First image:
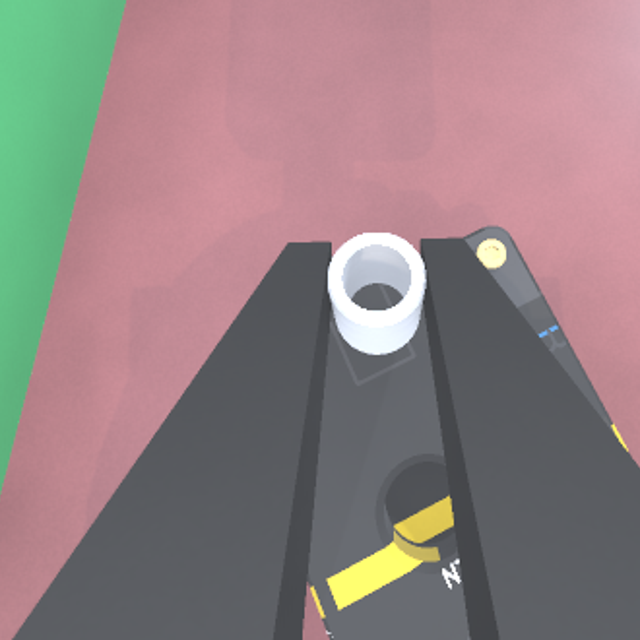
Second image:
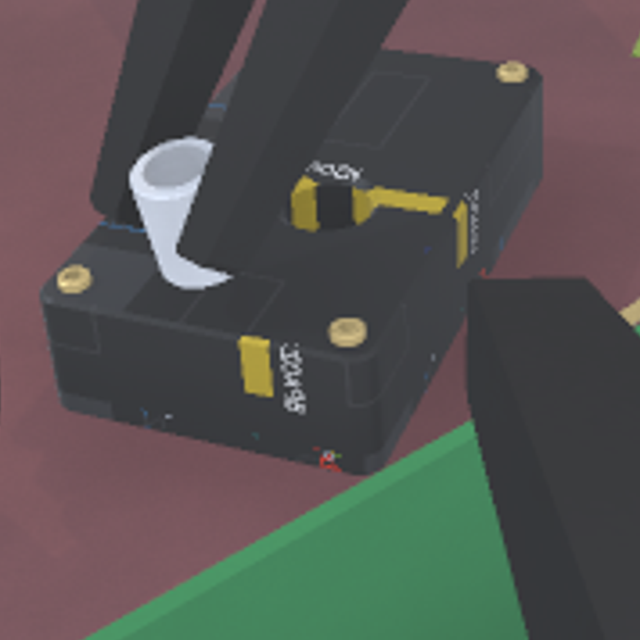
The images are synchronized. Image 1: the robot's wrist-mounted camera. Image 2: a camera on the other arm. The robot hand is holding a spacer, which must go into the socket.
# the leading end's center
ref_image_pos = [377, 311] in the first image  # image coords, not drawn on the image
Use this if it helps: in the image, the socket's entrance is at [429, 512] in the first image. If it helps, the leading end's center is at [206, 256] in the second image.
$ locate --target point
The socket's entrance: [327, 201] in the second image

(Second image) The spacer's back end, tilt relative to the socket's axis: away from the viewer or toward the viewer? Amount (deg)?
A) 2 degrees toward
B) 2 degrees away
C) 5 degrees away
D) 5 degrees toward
D
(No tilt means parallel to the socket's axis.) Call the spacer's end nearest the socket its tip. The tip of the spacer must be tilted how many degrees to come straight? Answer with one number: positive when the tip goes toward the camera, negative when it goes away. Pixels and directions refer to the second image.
+5°
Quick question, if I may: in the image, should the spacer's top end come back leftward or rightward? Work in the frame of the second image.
It should come back 9° rightward.
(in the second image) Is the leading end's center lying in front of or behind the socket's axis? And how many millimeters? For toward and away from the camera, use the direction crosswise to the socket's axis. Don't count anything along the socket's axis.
27.0 mm in front
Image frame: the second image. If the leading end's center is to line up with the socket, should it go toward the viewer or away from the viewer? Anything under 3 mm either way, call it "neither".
Away
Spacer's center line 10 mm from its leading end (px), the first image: [377, 293]
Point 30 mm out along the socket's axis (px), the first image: [442, 560]
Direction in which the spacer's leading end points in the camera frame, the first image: [-0.02, 0.46, 0.89]
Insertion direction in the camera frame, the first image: [0.00, 0.30, 0.95]
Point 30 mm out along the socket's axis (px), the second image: [314, 47]
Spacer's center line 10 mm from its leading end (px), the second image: [189, 207]
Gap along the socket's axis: 9.3 mm
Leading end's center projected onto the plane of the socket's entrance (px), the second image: [212, 304]
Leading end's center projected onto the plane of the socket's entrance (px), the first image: [378, 316]
